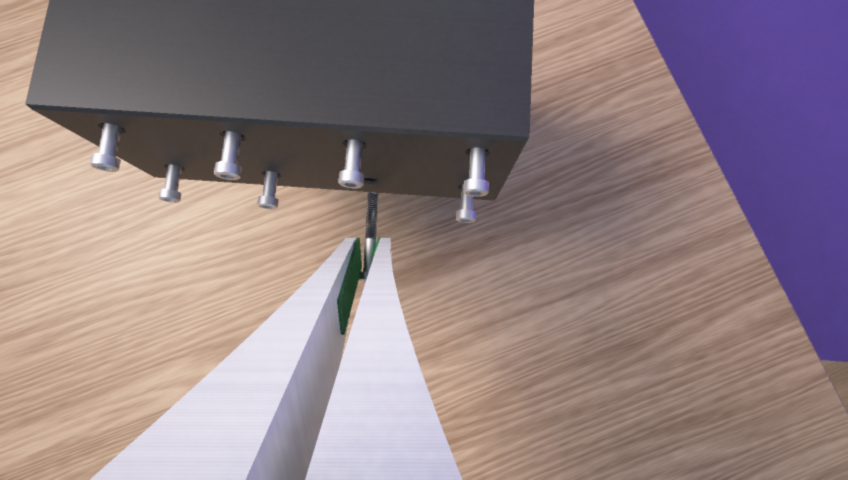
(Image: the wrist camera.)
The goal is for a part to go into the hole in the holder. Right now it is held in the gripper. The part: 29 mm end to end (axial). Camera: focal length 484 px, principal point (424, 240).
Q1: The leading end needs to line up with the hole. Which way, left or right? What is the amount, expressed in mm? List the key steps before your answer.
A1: Leading end at (372, 193), hole at (369, 180)
Gap along the axis ≈ 1.9 mm
Pushed straight in, it lands at (373, 188)
Its miss has a component of 4.7 px right
Scale that way ≈ 3.12 px/mm
Offset = 4.7 / 3.12 = 1.5 mm
Answer: Left, 1.5 mm

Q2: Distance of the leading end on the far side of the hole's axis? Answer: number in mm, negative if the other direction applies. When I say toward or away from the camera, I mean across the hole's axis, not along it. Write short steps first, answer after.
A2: Leading end at (372, 193), hole at (369, 180)
Gap along the axis ≈ 1.9 mm
Pushed straight in, it lands at (373, 188)
Its miss has a component of 6.6 px to the far side
Scale that way ≈ 0.87 px/mm
Offset = 6.6 / 0.87 = 7.6 mm
Answer: 7.6

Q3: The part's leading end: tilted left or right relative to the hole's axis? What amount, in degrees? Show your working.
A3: Leading end at (372, 193)
20 mm back along its center line: (370, 253)
If it were straight, that would be at (367, 253)
The difference has a component of 2.7 px right
At about 3.12 px/mm, that's 2.7 / 3.12 = 0.9 mm
Its rear end leans asin(0.9 / 20) = 3° that way, so its leading end points left
Answer: Left, 3 deg

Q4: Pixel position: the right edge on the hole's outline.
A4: (377, 181)

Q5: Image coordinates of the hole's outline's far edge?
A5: (369, 183)

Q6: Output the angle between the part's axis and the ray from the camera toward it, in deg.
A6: 75 deg
